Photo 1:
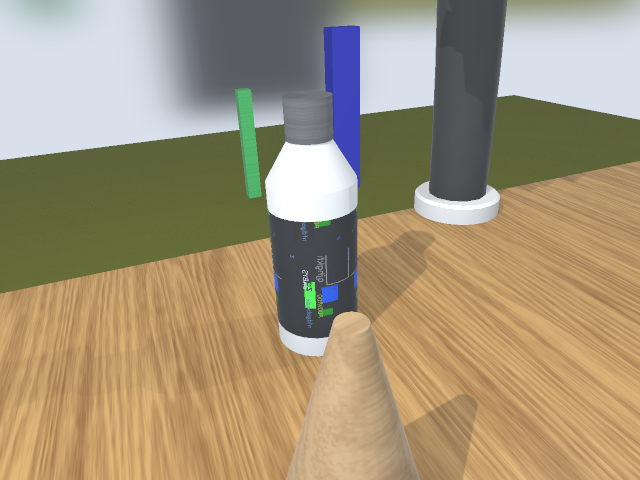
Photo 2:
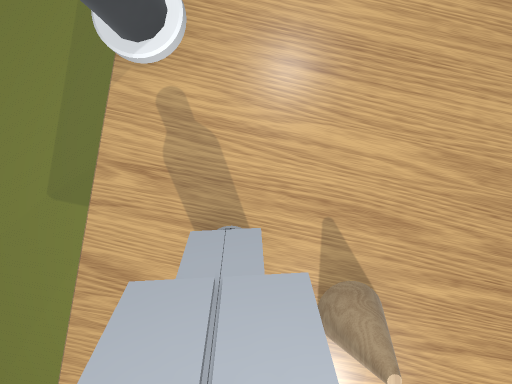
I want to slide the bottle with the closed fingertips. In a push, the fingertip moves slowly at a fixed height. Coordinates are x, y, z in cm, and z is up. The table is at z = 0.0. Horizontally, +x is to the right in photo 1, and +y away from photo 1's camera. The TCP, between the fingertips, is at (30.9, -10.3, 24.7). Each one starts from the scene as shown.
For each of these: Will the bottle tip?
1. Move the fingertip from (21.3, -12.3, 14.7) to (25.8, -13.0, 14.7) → Yes
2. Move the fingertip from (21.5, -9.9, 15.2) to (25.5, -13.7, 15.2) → Yes
